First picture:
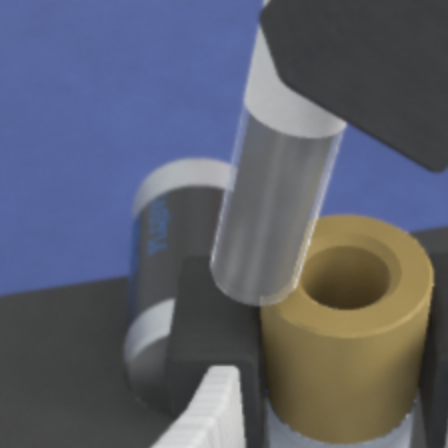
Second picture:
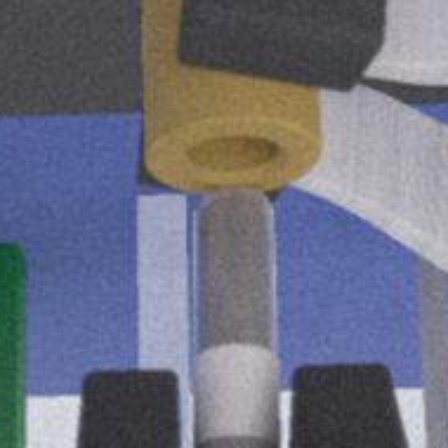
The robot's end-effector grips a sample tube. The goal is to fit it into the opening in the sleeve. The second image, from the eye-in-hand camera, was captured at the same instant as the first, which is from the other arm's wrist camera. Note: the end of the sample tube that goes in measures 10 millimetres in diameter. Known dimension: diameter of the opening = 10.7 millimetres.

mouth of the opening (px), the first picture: [345, 269]
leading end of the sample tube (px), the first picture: [252, 278]
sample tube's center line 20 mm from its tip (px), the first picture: [291, 126]
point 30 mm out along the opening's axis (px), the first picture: [354, 31]
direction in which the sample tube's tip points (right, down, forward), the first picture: [-0.21, 0.70, 0.68]
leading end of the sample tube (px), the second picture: [233, 208]
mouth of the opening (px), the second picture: [233, 161]
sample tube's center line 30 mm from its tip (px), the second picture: [236, 426]
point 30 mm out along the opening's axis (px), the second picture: [240, 418]
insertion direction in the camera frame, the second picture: [-0.02, -0.99, 0.15]
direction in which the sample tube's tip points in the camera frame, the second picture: [0.01, -0.92, 0.38]
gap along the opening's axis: 1.3 mm
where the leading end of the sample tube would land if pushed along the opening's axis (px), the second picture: [232, 199]
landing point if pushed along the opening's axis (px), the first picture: [253, 286]
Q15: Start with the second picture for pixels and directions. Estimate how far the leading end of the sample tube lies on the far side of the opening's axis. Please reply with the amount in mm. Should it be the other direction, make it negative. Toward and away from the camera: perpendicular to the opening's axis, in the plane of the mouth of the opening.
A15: 10.9
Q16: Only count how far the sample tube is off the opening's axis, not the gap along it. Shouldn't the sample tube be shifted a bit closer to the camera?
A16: Yes
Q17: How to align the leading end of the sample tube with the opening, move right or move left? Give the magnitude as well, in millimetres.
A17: right, 0.2 mm
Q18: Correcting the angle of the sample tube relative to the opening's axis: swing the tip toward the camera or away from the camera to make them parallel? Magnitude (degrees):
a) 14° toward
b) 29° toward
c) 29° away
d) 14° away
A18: a
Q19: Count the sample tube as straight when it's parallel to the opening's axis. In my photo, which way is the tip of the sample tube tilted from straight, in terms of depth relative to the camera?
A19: Away from the camera
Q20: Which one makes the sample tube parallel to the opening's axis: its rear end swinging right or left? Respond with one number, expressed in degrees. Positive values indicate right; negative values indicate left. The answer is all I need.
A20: 1
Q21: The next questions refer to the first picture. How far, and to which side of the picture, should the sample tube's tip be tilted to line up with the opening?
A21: 14° to the right
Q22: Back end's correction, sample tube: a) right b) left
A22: b
